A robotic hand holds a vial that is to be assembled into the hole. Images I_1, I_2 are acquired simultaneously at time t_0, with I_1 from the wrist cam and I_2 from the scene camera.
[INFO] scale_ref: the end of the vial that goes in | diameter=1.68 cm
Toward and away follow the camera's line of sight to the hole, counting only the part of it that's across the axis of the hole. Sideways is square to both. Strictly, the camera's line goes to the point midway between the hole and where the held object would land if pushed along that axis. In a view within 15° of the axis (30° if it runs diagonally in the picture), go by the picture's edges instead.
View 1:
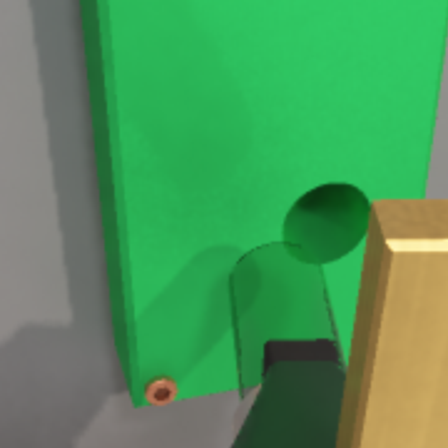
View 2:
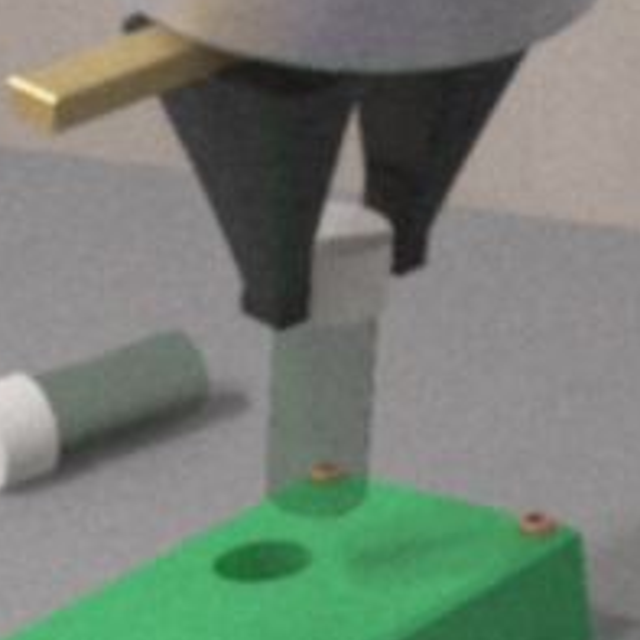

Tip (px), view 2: (316, 495)
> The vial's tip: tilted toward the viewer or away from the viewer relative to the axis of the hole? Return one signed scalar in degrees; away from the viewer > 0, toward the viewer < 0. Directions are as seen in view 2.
+8.1
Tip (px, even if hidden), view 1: (275, 280)
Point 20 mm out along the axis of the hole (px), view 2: (249, 451)
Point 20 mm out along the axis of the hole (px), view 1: (365, 283)
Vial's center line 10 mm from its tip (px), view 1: (281, 314)
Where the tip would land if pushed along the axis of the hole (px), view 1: (251, 236)
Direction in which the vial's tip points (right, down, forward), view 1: [0.01, -0.68, 0.74]
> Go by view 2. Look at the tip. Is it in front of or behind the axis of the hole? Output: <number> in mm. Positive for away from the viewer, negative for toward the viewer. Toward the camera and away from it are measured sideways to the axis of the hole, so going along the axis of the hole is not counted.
-10.4
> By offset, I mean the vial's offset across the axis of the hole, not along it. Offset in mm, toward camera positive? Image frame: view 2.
10.4 mm
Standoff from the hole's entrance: 15.0 mm
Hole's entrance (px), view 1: (326, 224)
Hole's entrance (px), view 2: (263, 561)
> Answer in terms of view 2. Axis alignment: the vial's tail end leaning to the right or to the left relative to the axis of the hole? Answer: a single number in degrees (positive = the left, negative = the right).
-8.2
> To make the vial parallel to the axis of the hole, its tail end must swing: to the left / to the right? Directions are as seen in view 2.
Left
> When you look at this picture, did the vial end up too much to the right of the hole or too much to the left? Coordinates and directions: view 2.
right
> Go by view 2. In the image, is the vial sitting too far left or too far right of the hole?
Right
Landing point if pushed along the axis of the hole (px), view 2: (325, 578)
